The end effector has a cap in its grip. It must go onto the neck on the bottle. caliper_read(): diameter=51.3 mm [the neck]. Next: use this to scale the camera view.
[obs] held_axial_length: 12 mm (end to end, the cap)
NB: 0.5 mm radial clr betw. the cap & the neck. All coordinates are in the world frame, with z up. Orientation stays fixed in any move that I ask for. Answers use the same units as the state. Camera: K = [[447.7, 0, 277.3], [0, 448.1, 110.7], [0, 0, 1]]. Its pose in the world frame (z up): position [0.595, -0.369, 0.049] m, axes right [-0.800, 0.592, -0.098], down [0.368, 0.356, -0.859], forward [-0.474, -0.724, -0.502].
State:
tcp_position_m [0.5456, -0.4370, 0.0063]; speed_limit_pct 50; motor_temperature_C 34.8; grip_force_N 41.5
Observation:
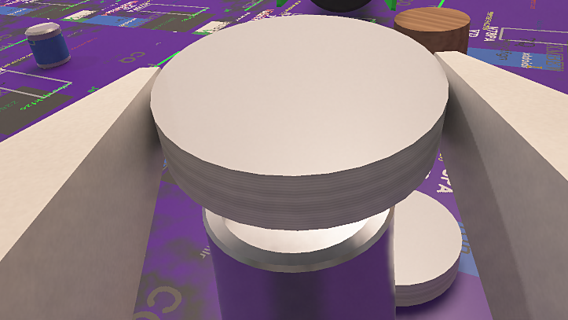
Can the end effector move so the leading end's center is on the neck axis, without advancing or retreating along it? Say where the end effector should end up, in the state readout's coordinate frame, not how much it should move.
[0.5391, -0.4495, 0.0063]

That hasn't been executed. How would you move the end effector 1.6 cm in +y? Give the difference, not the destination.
[0.0000, 0.0160, 0.0000]
